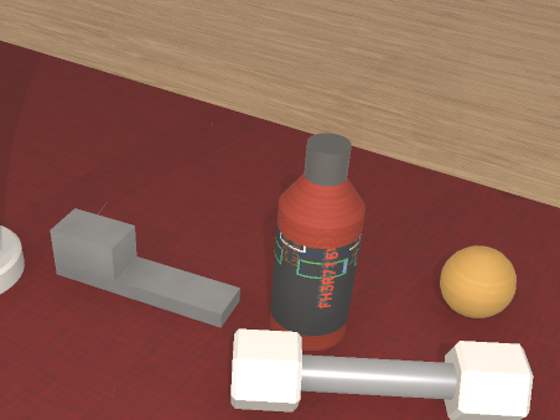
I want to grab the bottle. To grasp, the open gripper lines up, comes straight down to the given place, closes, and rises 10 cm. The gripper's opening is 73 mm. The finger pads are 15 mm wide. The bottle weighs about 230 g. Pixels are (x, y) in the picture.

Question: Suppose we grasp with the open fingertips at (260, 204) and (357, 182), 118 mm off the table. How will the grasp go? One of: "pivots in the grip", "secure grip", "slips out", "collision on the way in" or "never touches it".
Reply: secure grip
